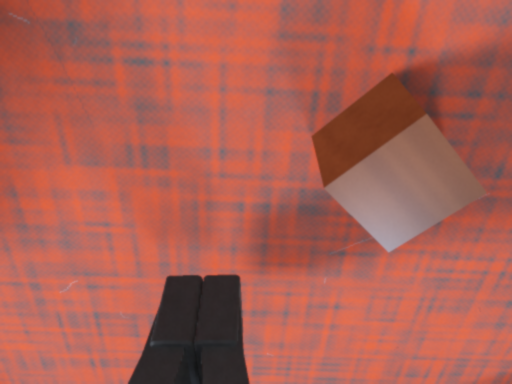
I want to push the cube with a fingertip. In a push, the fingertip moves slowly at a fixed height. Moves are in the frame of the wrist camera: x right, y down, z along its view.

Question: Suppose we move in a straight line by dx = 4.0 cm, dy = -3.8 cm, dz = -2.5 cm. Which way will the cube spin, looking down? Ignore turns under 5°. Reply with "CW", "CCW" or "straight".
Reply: CW
